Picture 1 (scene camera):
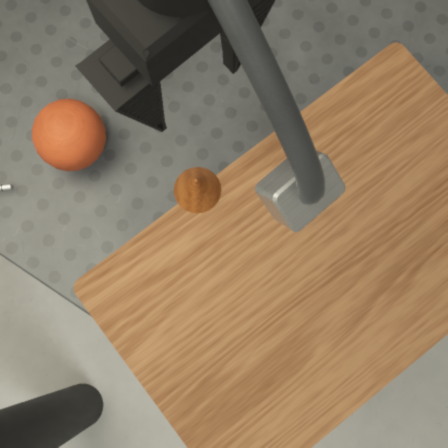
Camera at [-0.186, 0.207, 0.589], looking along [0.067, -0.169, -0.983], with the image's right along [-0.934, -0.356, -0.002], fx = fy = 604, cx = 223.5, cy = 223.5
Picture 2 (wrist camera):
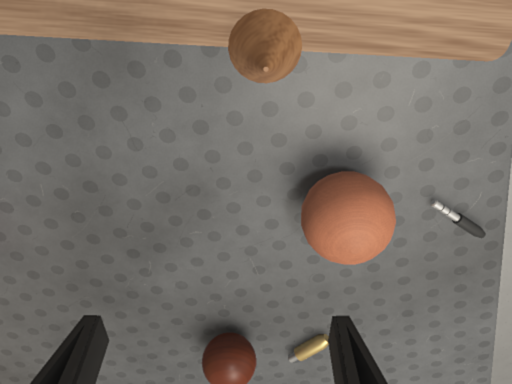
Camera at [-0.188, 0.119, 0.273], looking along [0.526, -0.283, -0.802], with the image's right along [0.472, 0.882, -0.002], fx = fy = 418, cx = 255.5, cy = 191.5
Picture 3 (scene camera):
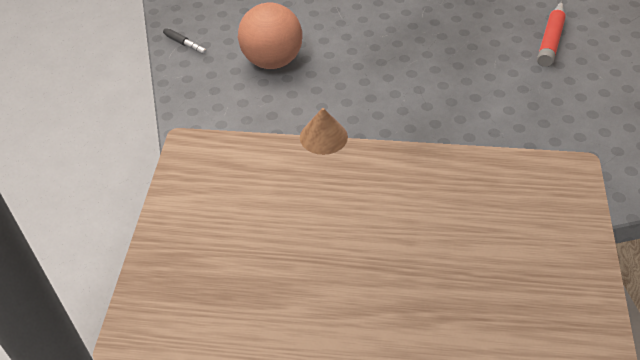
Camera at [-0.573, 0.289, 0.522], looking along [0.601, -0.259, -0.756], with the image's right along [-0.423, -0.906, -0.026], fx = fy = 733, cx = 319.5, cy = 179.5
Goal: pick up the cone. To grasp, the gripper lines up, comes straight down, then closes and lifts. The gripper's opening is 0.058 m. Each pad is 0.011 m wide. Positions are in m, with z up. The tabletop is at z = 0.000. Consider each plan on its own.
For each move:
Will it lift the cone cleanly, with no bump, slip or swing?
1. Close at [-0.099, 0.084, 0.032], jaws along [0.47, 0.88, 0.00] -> No
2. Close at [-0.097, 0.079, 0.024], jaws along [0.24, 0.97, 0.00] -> No
